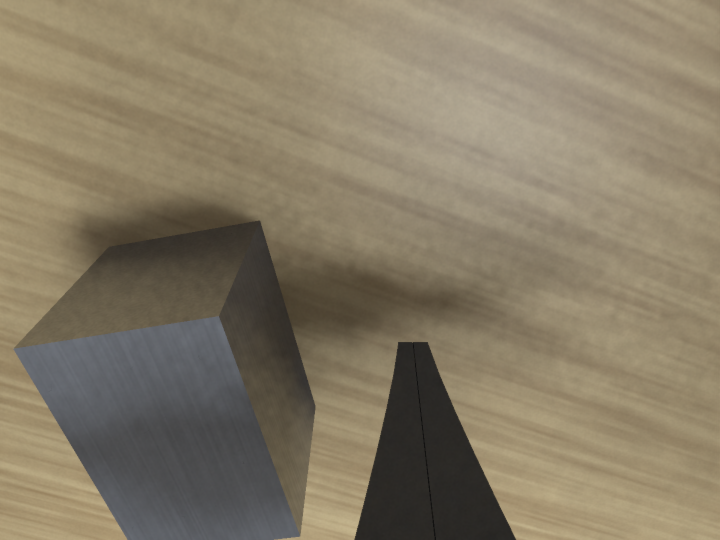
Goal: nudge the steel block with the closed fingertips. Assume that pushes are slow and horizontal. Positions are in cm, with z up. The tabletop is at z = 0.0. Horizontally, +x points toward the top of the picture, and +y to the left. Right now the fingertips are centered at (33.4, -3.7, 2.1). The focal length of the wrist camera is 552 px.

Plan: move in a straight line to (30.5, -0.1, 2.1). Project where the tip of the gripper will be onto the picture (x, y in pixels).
(261, 448)

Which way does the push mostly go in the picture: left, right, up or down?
left

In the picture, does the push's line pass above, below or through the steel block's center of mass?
Below it

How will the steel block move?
It slides, and turns clockwise by about 30° (seen from above).

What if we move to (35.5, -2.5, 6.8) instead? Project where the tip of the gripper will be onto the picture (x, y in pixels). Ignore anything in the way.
(351, 439)
